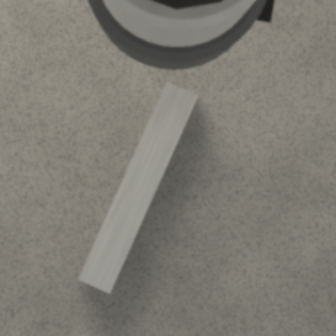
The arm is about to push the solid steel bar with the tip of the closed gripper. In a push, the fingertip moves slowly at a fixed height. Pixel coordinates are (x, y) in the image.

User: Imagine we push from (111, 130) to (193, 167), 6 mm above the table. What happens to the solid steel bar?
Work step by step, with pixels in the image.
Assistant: In the image, it goes mostly right.
The center of mass is at (138, 186).
The push's line passes above the center of mass.
Pushing right, above the center of mass, turns it clockwise.
Answer: It slides, and turns clockwise by about 35° (seen from above).
